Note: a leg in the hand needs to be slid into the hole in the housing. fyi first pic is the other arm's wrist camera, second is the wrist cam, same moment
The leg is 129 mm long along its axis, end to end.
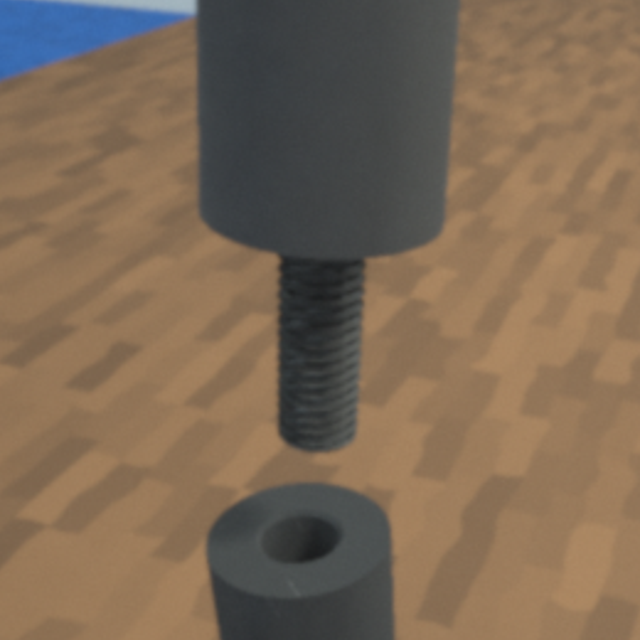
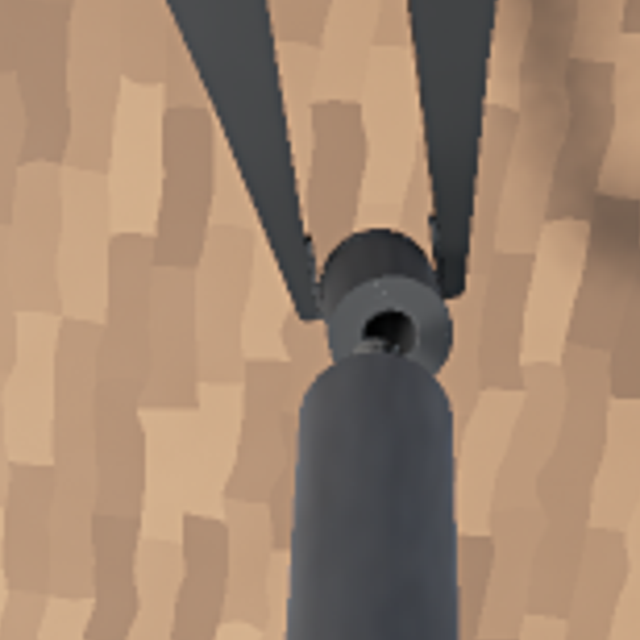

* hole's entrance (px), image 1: (299,535)
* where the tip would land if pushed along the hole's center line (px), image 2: (369,329)
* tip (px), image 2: (376,361)
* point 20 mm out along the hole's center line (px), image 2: (402,382)
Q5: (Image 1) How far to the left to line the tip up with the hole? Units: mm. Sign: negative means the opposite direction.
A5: +3
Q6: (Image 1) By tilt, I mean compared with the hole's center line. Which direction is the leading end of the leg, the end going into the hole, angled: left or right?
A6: left
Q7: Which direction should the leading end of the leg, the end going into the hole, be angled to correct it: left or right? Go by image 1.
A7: right
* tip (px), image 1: (317,433)
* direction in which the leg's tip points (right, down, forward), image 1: [-0.09, 0.85, 0.52]
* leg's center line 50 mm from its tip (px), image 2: (374,516)
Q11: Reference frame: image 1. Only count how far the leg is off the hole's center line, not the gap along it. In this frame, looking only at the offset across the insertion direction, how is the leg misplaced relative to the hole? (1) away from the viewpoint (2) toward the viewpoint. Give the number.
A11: 2
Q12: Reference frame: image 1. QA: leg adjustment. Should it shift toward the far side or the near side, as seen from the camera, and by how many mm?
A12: Far side, 2 mm
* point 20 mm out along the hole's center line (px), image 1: (283,373)
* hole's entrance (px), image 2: (390,336)
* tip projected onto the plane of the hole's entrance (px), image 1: (326,546)
